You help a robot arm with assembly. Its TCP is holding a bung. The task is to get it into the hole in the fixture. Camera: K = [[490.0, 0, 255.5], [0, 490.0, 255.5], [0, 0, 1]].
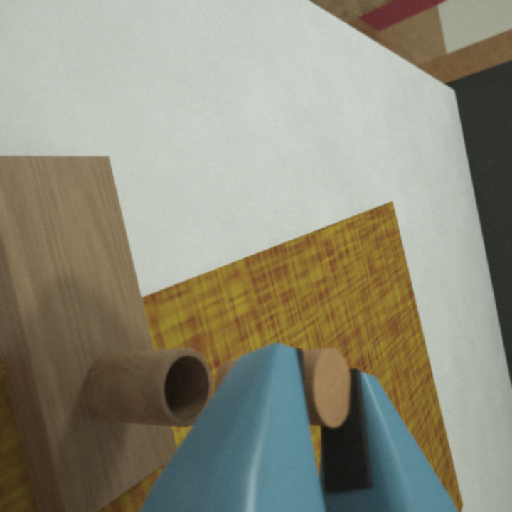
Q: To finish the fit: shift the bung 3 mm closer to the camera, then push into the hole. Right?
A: Yes. It's already straight, so go ahead.
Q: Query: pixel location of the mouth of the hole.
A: (187, 386)
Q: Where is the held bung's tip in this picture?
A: (231, 386)
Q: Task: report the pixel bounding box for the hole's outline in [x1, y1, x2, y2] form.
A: [164, 355, 208, 419]
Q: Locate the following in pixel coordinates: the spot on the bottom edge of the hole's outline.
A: (186, 419)
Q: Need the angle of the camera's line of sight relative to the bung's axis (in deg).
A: 50°
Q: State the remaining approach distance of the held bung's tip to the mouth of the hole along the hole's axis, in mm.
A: 11 mm
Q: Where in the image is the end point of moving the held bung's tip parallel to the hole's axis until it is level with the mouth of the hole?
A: (196, 385)
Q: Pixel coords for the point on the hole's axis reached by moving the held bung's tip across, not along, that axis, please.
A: (223, 387)
